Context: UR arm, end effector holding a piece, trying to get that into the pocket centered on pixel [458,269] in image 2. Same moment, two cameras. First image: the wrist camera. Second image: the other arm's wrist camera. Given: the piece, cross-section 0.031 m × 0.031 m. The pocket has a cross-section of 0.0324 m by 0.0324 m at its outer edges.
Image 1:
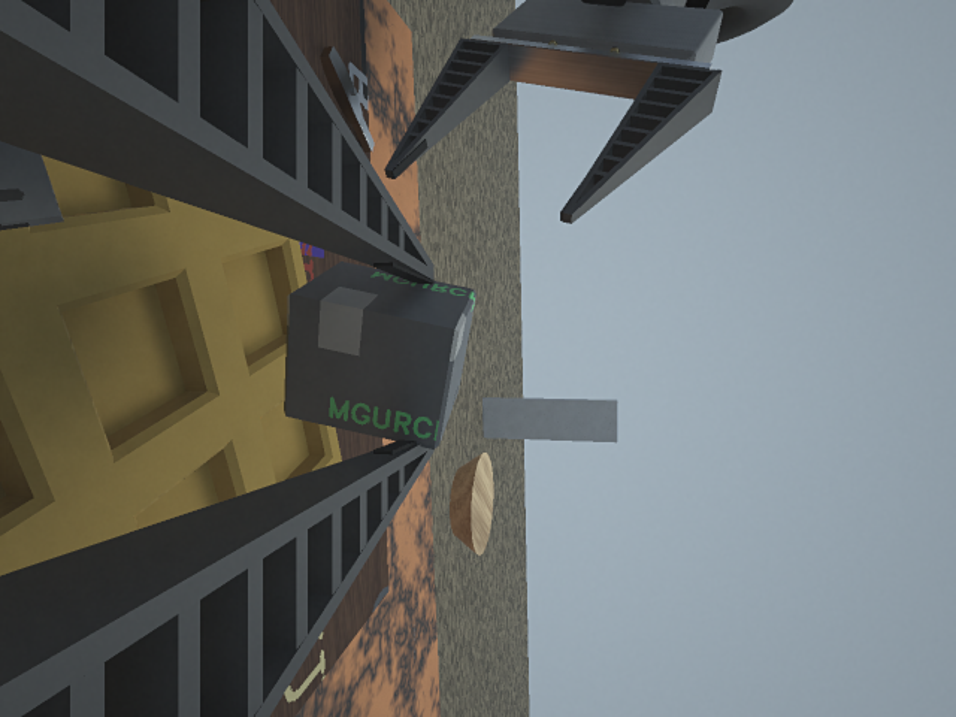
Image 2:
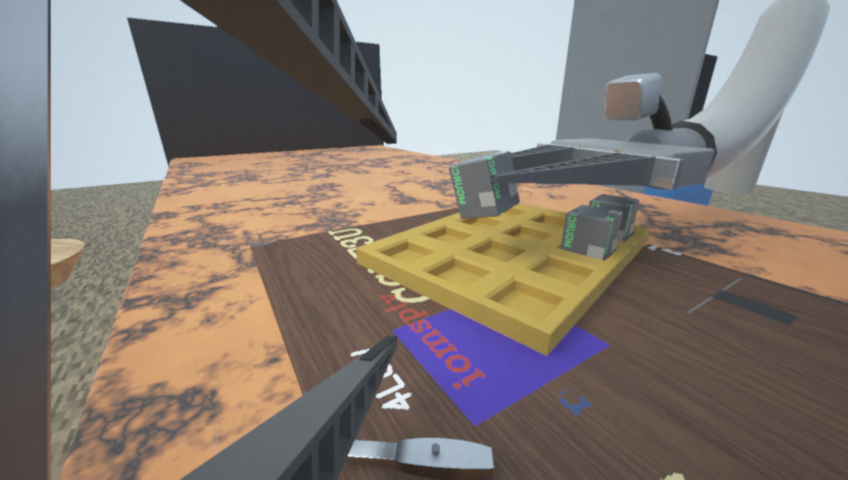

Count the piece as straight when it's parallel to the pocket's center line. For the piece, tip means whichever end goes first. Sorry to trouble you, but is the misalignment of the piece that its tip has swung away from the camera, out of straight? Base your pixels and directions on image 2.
No
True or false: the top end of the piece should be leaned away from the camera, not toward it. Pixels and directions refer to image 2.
False
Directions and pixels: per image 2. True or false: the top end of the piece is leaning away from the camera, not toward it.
True
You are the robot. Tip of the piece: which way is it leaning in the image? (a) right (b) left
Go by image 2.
a
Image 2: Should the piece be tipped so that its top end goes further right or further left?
right
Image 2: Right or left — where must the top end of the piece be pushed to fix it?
It must be pushed to the right.
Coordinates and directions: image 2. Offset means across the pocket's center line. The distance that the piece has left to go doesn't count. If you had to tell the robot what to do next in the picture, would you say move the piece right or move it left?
I'd say move it left.
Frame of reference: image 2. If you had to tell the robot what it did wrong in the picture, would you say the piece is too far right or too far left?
I'd say it's too far right.
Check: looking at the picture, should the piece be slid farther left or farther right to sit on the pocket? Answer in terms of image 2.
Farther left
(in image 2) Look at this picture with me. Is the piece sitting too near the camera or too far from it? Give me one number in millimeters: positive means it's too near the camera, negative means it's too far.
-28 mm
